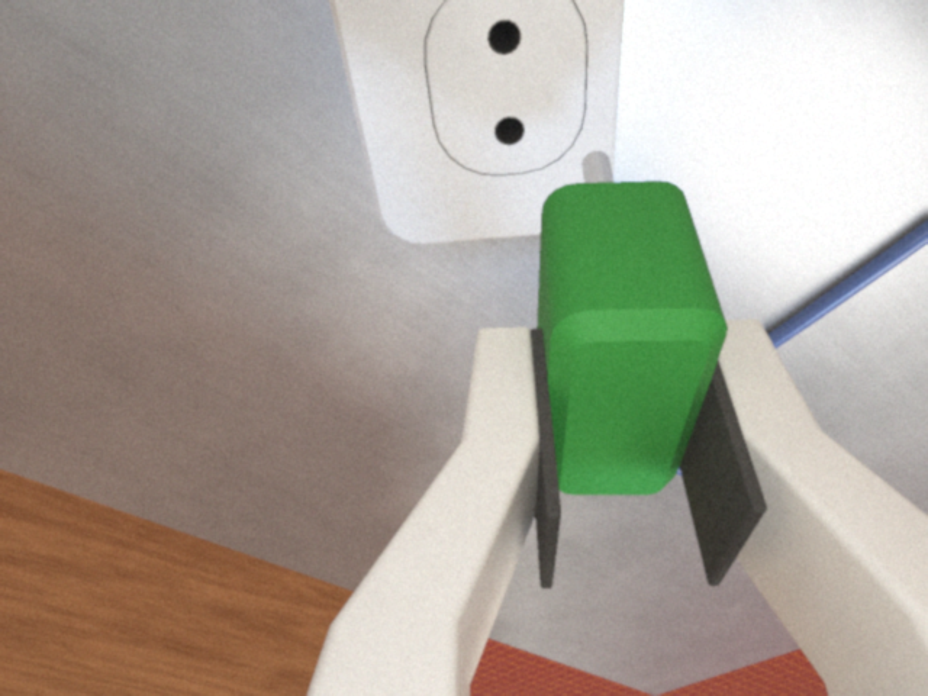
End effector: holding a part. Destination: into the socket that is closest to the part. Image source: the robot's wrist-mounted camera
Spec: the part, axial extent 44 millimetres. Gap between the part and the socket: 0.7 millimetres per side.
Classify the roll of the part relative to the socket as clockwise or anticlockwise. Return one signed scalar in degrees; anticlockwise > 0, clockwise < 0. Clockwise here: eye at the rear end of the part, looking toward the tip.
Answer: -3

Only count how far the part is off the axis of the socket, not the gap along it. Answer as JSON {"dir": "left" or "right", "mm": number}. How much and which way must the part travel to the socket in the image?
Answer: {"dir": "left", "mm": 10.5}

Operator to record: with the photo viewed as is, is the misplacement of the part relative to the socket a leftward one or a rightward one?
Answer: Rightward

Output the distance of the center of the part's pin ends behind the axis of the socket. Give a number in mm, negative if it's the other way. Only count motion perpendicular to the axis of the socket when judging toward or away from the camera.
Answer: 8.7

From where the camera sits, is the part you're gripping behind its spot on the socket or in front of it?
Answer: Behind

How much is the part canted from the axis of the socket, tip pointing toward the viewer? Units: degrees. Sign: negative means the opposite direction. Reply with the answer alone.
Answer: 4

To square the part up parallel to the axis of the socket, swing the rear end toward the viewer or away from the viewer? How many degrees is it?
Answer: 4 degrees toward

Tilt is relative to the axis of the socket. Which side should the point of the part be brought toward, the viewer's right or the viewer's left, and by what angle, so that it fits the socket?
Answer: The viewer's left, 3°

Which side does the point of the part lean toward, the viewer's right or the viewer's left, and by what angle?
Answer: The viewer's right, 3°
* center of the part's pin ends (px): (590, 210)
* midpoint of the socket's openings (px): (507, 86)
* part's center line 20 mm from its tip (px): (602, 293)
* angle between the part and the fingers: 2 degrees
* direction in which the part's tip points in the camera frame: [0.03, -0.75, 0.66]
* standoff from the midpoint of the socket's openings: 36.5 mm
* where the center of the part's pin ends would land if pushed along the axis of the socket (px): (565, 114)
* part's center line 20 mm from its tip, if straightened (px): (609, 286)
